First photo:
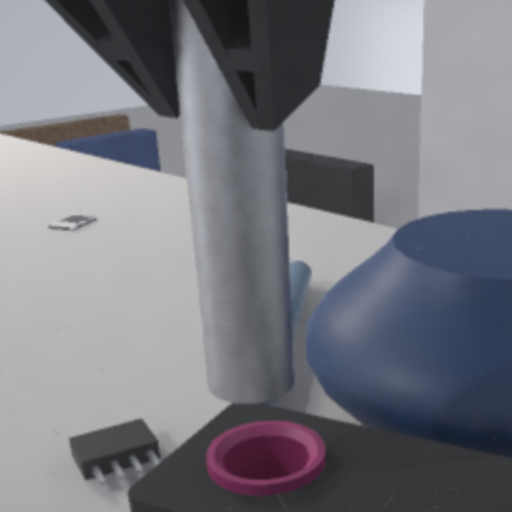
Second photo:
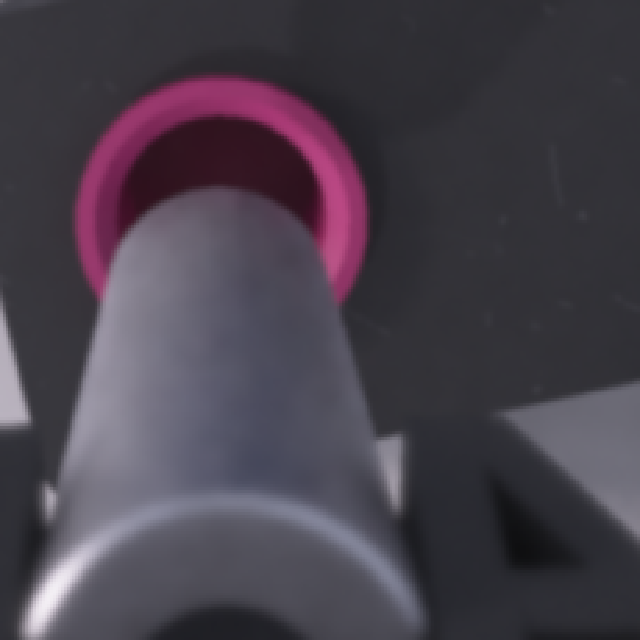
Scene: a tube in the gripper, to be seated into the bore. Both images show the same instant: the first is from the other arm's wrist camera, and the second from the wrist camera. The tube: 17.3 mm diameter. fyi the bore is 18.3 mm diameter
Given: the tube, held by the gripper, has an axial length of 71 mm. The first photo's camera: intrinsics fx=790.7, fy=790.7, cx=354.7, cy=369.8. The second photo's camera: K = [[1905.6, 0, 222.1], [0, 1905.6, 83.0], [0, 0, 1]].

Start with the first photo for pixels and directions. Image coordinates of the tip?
[251, 382]
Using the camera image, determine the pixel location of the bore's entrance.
[266, 450]
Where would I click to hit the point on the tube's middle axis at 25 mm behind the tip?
[242, 262]
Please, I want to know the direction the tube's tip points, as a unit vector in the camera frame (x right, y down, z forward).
[0.00, 0.89, 0.45]
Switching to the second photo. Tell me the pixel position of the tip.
[219, 298]
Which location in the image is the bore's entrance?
[221, 223]
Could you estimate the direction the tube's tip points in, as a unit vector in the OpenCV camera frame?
[-0.01, -0.12, 0.99]
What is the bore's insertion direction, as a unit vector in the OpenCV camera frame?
[0.00, -0.12, 0.99]
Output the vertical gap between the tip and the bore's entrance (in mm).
17.2
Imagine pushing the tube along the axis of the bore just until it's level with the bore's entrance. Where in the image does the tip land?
[219, 252]
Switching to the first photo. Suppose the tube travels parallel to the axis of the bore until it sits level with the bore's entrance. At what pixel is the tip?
[257, 455]
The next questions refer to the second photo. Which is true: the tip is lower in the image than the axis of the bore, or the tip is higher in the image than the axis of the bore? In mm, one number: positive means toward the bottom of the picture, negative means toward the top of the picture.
2.6
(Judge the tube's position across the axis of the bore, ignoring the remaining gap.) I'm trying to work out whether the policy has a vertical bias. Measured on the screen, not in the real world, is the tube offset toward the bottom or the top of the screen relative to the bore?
Bottom
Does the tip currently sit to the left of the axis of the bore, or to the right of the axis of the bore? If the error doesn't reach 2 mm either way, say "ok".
ok
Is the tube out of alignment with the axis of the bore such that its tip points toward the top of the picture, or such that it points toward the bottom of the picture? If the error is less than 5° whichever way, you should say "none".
none
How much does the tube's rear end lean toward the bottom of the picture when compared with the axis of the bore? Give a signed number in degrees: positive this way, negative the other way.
0
